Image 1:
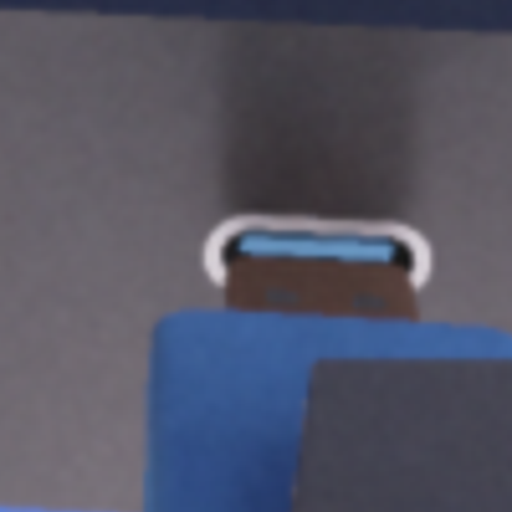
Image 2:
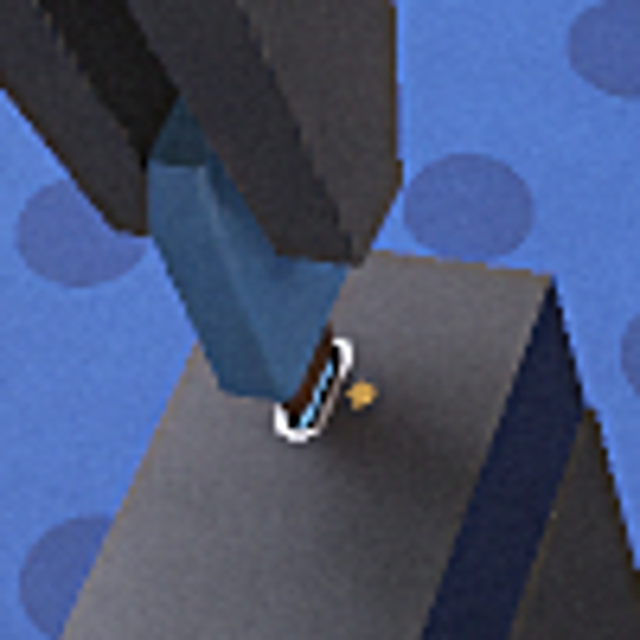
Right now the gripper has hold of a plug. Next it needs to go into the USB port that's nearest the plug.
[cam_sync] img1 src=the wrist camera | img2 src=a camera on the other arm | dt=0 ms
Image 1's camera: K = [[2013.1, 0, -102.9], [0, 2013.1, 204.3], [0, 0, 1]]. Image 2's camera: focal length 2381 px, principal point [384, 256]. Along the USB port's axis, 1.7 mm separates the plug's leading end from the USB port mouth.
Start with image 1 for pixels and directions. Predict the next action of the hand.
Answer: It's lined up and straight, so push it straight in.
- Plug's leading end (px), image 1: [317, 280]
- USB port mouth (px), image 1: [317, 258]
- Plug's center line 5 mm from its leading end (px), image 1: [325, 347]
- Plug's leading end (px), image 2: [309, 376]
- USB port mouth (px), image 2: [314, 387]
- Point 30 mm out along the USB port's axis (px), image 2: [213, 144]
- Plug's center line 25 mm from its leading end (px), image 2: [228, 176]
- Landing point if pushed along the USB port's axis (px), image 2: [314, 388]
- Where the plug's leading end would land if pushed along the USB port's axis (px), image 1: [314, 259]
